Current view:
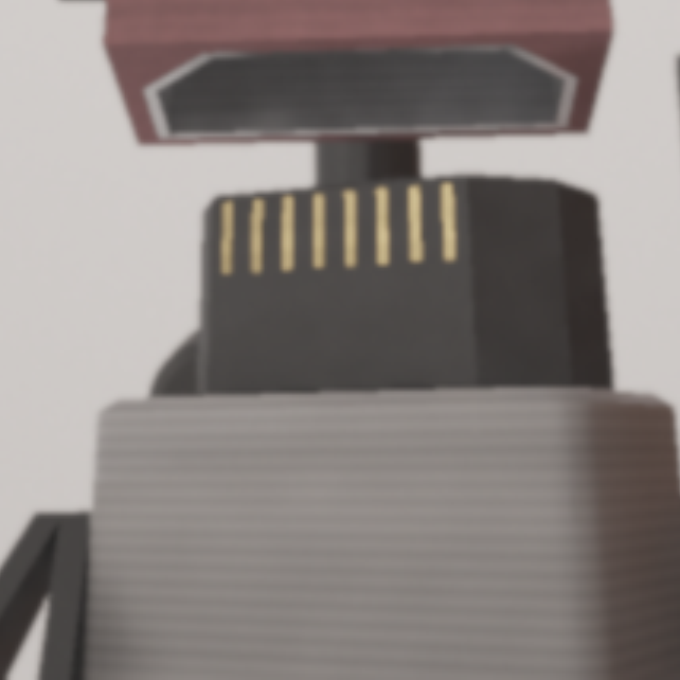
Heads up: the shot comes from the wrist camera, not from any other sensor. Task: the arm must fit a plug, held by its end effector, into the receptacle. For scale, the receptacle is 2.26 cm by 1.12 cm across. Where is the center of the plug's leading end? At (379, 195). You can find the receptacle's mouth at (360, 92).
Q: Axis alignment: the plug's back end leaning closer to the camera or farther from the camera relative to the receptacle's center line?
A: farther
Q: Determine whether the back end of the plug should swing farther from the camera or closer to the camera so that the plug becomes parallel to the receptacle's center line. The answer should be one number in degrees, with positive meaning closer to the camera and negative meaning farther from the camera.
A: 10
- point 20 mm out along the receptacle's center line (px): (372, 506)
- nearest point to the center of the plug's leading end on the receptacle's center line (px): (363, 176)
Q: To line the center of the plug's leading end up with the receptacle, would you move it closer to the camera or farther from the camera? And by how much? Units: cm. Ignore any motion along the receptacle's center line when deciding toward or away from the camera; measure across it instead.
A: closer, 0.3 cm
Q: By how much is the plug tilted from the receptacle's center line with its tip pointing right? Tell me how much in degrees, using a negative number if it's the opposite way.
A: 1
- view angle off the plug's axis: 83°
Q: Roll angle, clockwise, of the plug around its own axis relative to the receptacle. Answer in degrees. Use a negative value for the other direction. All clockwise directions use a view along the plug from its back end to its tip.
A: -27
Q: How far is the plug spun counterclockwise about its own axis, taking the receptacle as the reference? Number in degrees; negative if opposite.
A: 27
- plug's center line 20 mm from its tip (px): (389, 630)
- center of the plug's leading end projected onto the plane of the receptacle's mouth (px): (376, 112)
